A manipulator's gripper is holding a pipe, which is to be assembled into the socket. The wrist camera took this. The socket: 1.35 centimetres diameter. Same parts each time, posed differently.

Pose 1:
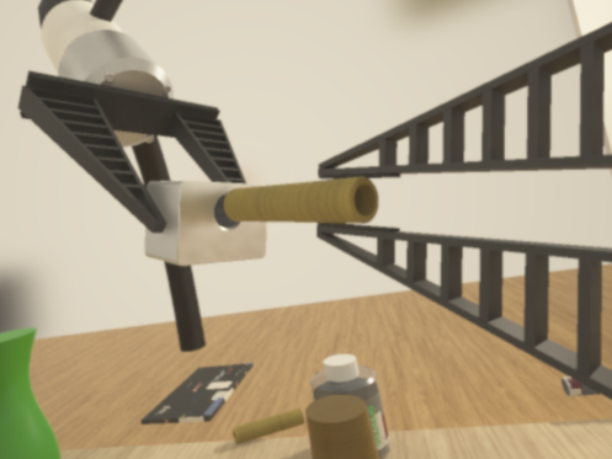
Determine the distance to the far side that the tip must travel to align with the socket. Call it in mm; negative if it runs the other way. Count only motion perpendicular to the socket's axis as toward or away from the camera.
-2.2
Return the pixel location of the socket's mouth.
(228, 211)
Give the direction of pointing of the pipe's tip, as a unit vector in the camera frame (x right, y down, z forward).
[-0.59, 0.05, 0.81]

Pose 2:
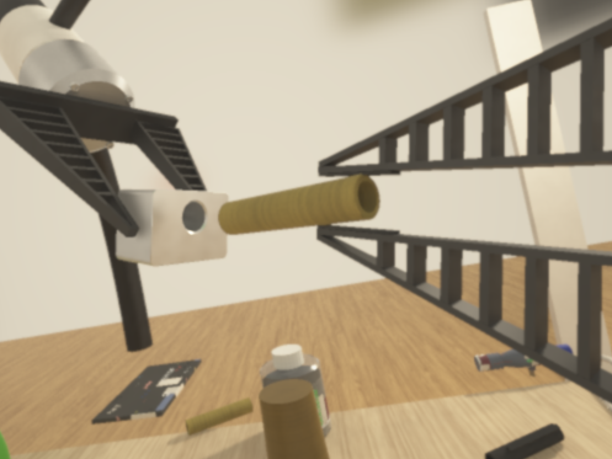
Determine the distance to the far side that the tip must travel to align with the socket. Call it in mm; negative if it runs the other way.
5.2
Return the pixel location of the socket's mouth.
(195, 216)
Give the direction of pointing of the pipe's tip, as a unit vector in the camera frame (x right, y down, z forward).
[-0.64, 0.15, 0.75]

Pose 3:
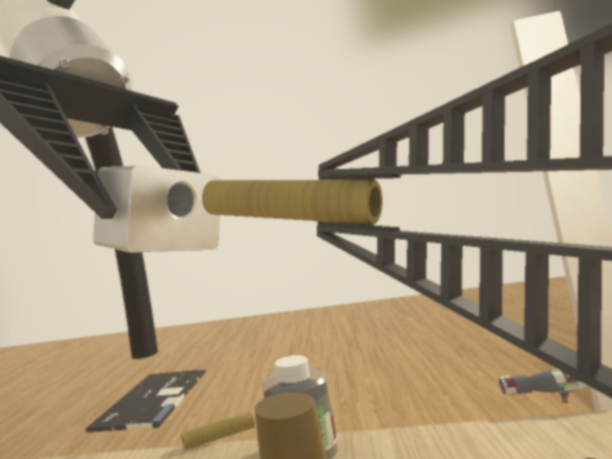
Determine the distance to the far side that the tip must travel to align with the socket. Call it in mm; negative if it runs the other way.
-3.9
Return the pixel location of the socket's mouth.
(182, 200)
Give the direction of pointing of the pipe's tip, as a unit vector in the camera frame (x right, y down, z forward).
[-0.79, -0.01, 0.61]

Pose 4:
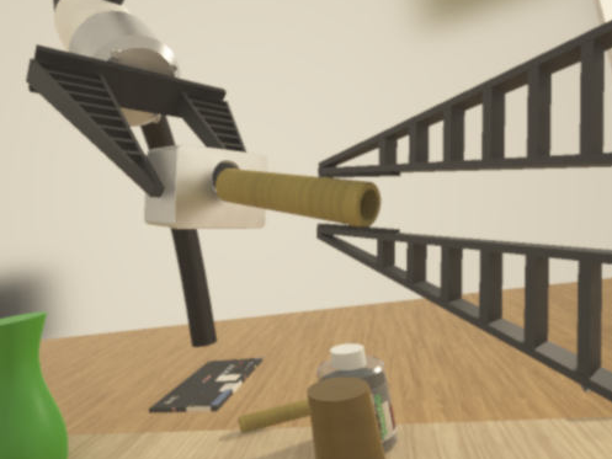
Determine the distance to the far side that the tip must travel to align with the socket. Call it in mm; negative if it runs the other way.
1.9
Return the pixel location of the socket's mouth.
(227, 178)
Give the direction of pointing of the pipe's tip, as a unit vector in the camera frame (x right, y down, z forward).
[-0.67, -0.10, 0.74]

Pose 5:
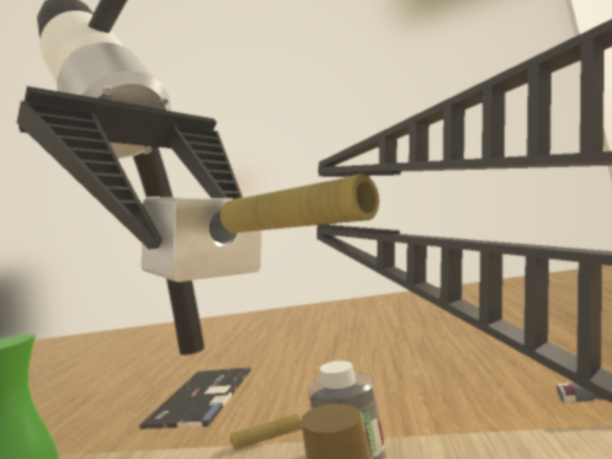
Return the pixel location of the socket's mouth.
(224, 227)
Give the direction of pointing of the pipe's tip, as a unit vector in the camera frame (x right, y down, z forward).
[-0.62, 0.13, 0.77]
